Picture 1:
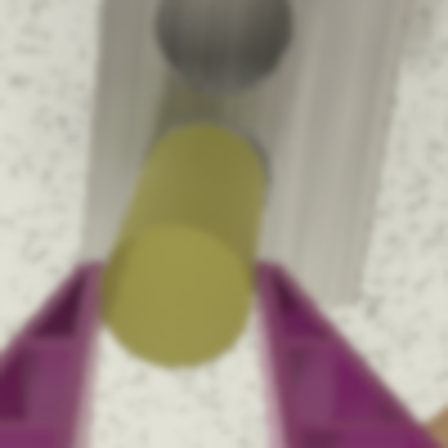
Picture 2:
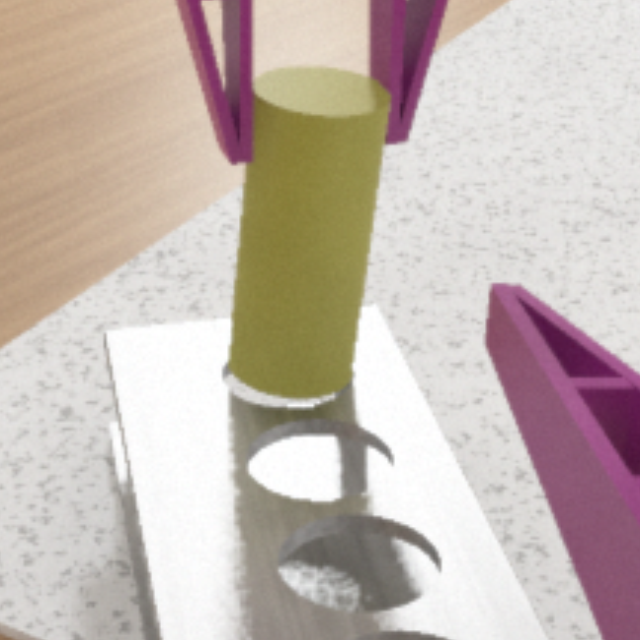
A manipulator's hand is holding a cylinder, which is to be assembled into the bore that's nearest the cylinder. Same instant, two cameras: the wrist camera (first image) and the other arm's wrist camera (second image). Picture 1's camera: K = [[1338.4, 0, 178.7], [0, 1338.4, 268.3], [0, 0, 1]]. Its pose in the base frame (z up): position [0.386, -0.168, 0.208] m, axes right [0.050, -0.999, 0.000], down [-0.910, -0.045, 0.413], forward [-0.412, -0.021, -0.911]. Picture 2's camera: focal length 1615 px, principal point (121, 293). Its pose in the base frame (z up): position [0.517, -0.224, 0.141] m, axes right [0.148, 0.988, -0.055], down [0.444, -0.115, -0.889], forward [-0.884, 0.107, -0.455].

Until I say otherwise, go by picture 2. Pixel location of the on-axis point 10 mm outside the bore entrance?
(287, 313)
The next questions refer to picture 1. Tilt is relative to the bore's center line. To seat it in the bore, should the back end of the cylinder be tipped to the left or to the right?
right
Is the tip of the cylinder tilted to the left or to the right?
The tip is tilted to the right.
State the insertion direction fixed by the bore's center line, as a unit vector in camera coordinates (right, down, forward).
[0.00, -0.41, 0.91]
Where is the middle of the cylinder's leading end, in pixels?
(203, 184)
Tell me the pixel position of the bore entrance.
(206, 181)
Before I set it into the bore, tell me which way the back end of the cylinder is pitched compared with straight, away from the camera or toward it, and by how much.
Toward the camera by 3°
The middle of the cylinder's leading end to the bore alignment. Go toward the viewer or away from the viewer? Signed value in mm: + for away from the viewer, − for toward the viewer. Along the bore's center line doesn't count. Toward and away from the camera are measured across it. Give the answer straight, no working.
0.0
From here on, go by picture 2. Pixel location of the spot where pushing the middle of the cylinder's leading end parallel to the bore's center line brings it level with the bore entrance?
(290, 372)
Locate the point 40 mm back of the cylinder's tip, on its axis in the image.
(318, 114)
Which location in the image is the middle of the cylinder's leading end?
(290, 365)
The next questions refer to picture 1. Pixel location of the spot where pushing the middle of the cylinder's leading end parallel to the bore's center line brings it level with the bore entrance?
(203, 181)
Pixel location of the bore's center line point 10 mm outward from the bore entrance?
(207, 206)
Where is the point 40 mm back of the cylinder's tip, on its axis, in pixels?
(177, 288)
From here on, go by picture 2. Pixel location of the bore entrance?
(287, 372)
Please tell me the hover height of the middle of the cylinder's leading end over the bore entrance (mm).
1.1 mm
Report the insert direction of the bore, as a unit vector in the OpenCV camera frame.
[0.05, 0.89, 0.46]
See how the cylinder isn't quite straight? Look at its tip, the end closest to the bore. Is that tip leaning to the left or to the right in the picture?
Left
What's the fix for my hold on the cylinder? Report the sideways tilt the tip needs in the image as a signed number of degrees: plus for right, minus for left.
6°
